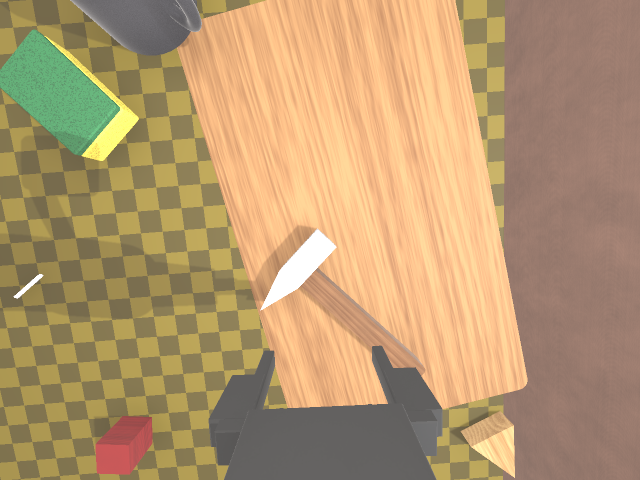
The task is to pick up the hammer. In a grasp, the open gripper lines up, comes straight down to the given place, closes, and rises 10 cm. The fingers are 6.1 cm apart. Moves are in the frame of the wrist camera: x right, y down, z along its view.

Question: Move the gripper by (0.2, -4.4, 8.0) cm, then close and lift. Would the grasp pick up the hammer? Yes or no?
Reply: No
